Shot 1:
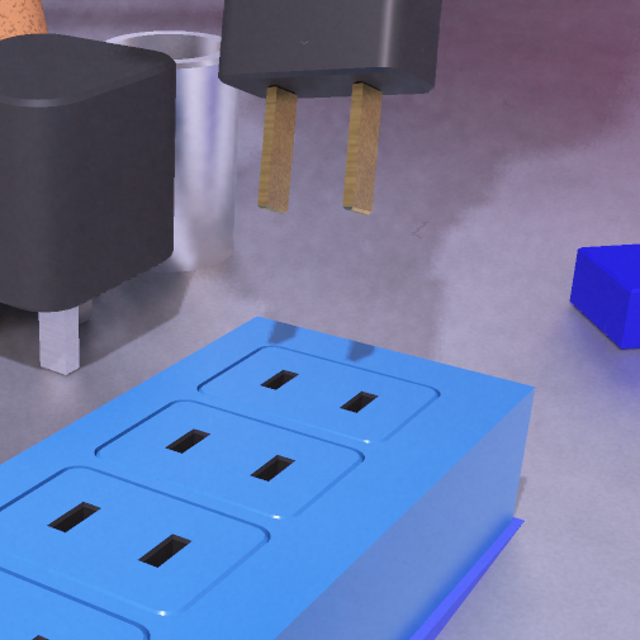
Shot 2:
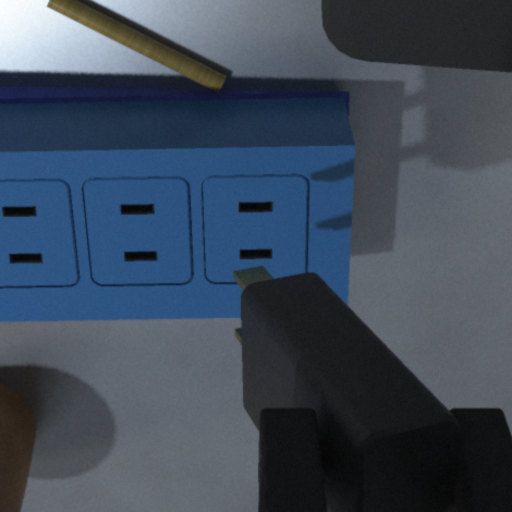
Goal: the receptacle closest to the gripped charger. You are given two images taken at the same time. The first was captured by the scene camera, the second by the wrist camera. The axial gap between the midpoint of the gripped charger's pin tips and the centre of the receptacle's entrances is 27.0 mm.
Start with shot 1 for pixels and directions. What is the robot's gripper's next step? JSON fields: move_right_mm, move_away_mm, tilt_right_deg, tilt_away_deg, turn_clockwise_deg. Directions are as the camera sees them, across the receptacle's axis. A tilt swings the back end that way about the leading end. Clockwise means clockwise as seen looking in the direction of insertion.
{"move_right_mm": 3.1, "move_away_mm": 1.2, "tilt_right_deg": 1, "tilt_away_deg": -22, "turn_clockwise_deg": -1}
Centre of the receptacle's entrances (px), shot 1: x=318, y=390
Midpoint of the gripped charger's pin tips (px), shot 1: x=314, y=211
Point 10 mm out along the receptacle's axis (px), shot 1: x=325, y=326
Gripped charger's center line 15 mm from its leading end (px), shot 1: x=323, y=102
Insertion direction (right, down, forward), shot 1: [-0.02, 0.92, 0.39]
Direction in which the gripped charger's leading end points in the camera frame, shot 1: [-0.08, 1.00, 0.02]
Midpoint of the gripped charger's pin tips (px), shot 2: x=248, y=299
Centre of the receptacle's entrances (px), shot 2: x=255, y=230
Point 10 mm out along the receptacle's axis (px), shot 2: x=257, y=257
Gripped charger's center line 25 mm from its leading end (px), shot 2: x=298, y=364
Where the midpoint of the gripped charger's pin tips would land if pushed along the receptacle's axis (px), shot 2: x=245, y=222
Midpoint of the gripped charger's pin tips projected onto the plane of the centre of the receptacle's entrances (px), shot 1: x=296, y=391
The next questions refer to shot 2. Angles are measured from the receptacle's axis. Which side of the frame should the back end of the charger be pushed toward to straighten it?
Left
